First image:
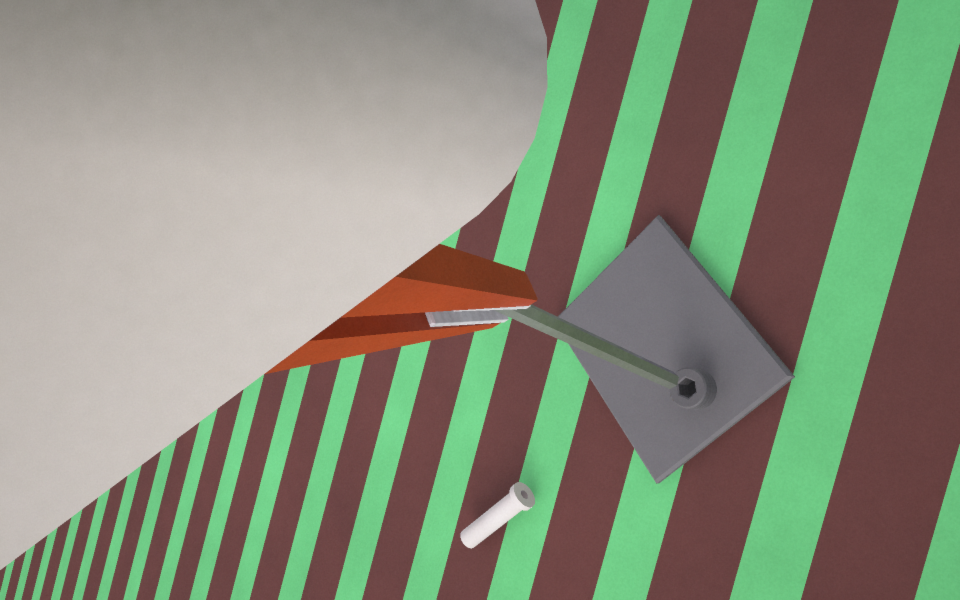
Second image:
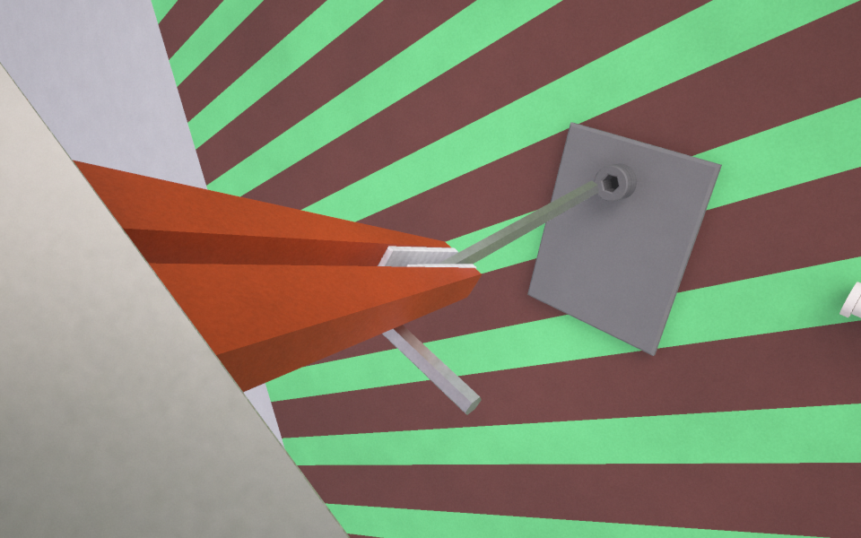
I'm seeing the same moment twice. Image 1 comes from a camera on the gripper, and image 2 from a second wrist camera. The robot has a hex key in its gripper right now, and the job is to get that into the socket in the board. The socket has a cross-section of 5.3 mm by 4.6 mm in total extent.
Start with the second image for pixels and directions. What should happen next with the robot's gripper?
Swing the hex key's tail end 11 degrees toward the top of the picture and 8 degrees toward the viewer, pivoting on its tip. Roll it 15 degrees anticlockwise, as seen from its tail end. Move the hex key 1 mm toward the viewer. Then guide it straight in.
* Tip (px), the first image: (672, 380)
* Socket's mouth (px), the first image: (686, 387)
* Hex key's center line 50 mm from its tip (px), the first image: (533, 316)
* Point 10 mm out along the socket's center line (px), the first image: (667, 384)
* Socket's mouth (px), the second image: (610, 183)
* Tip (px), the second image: (592, 187)
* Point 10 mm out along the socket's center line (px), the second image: (593, 187)
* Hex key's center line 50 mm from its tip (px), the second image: (476, 252)
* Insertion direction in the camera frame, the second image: [0.66, -0.19, 0.72]
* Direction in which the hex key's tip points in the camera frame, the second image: [0.70, -0.38, 0.60]
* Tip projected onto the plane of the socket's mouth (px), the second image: (606, 185)
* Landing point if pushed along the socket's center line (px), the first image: (687, 383)

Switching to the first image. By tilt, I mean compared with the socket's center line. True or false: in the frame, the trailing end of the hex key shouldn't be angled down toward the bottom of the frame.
False
